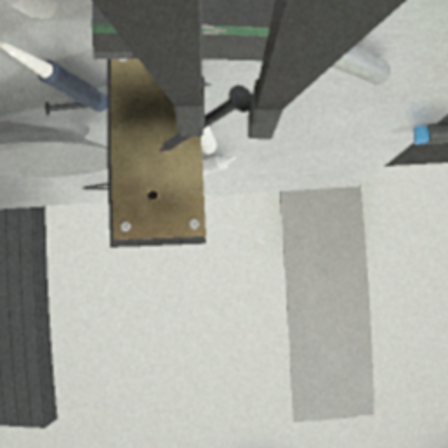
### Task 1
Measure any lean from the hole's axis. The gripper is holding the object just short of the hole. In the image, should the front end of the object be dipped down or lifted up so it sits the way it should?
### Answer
up
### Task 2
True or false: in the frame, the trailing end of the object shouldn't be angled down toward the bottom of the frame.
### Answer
False
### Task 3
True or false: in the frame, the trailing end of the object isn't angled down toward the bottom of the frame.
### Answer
True
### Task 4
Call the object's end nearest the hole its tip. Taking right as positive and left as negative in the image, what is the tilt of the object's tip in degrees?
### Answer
-24°
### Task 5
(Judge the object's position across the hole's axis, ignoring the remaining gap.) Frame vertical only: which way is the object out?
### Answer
Toward the top
